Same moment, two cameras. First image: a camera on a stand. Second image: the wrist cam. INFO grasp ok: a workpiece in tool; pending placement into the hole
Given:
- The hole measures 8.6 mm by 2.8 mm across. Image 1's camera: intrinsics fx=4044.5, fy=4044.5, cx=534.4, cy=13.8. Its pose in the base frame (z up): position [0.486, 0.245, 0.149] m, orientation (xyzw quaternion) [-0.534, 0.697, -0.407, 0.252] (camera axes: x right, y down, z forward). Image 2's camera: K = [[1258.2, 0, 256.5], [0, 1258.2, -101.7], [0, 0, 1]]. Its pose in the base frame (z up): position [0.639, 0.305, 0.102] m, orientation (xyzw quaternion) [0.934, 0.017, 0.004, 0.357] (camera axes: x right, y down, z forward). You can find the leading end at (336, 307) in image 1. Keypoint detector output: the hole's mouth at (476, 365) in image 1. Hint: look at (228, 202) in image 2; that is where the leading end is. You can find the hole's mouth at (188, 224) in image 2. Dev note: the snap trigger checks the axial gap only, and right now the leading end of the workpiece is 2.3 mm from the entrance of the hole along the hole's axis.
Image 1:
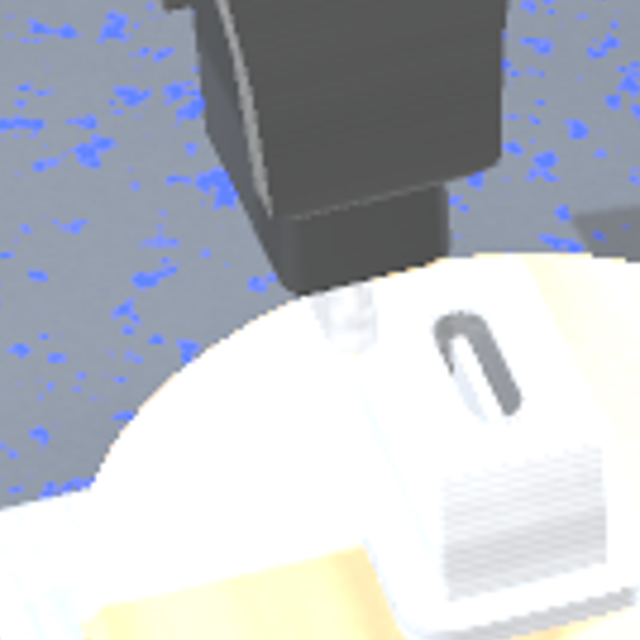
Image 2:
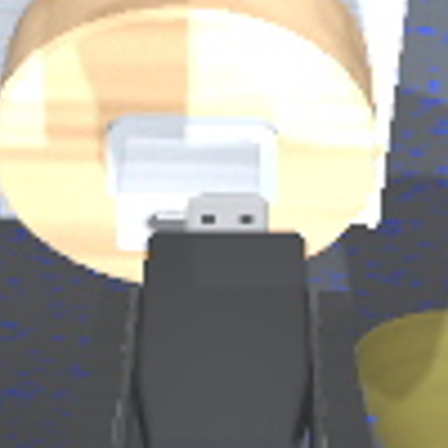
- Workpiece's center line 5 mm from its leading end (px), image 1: (329, 228)
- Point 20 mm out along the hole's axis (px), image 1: (456, 36)
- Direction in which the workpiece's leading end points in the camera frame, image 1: [0.04, 0.82, 0.57]
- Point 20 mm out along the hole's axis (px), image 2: (178, 392)
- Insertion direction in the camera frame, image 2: [0.00, -0.57, 0.83]
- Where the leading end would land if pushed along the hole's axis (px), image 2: (228, 185)
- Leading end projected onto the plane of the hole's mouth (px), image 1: (339, 342)

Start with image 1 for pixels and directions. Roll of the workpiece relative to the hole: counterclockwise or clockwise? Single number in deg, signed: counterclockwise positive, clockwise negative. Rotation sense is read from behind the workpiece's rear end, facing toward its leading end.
2

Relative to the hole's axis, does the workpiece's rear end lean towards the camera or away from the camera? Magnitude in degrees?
0°

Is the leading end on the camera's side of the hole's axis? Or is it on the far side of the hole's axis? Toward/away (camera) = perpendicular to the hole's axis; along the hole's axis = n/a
Far side

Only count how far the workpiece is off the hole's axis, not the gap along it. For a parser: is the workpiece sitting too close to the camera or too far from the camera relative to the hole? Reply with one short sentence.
It is too far from the camera.

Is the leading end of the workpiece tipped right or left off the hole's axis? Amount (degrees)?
0°

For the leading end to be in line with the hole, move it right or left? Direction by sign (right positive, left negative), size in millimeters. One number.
6.7

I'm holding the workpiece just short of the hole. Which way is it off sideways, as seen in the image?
Left.

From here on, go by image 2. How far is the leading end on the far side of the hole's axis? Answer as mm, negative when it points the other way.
-6.0

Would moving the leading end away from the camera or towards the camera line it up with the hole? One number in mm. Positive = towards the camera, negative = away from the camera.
-6.0
